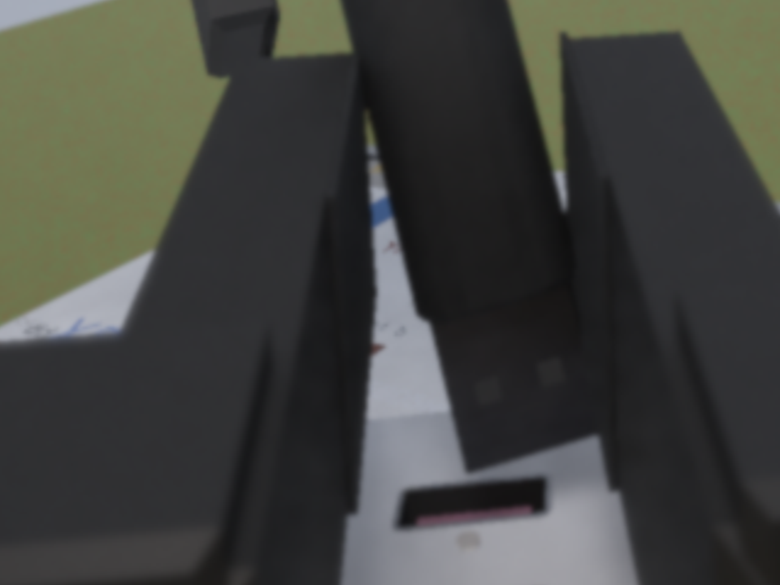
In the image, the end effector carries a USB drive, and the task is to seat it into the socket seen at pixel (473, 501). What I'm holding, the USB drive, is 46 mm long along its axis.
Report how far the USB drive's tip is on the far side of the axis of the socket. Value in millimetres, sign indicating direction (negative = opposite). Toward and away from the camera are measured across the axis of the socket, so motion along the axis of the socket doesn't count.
-3.1

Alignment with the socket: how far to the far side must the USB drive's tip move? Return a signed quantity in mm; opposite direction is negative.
3.1

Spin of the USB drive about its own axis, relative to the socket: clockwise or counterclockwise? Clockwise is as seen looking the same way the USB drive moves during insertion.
Counterclockwise

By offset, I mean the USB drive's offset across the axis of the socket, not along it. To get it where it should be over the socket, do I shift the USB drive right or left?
left

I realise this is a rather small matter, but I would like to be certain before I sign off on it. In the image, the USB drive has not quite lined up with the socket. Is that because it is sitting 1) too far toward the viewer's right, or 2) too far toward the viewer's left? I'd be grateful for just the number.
1

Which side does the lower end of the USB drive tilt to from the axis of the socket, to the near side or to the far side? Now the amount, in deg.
Near side, 13°

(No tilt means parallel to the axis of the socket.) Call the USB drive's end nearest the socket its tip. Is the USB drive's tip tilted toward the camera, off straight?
Yes.

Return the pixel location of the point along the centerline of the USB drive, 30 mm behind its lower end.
(445, 82)

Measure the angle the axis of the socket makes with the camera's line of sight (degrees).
58°

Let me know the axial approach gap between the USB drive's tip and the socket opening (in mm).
5.7 mm

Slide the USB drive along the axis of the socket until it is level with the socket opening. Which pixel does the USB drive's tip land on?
(546, 511)
